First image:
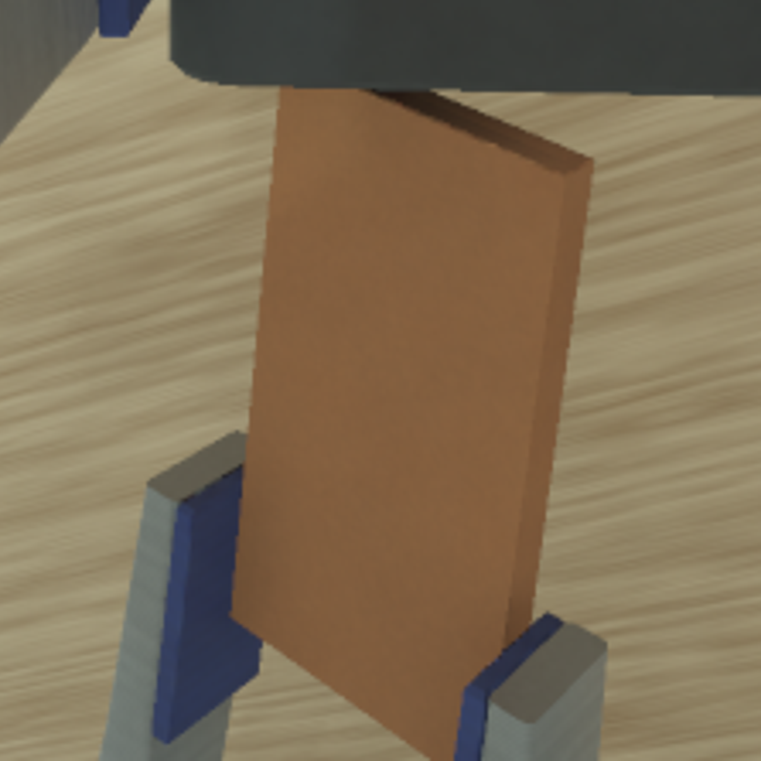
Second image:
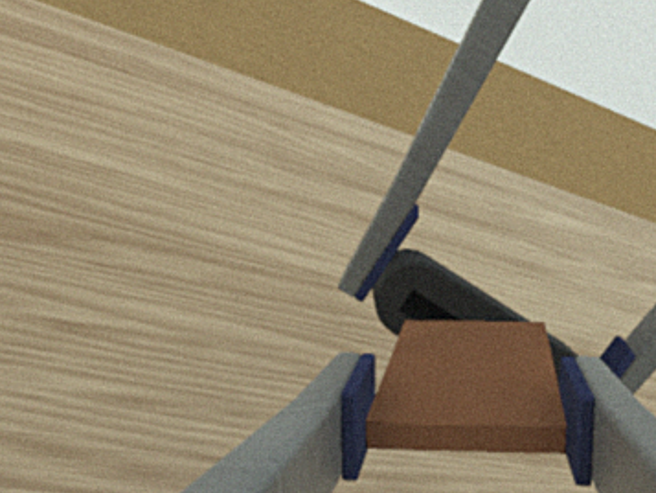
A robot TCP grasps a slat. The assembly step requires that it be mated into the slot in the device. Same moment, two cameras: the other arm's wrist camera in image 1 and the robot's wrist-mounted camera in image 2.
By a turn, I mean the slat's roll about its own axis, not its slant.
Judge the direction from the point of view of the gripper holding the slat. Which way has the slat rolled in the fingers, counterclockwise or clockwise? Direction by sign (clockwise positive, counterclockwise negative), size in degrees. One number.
-1

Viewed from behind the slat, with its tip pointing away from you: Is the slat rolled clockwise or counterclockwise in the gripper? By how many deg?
1 degree counterclockwise
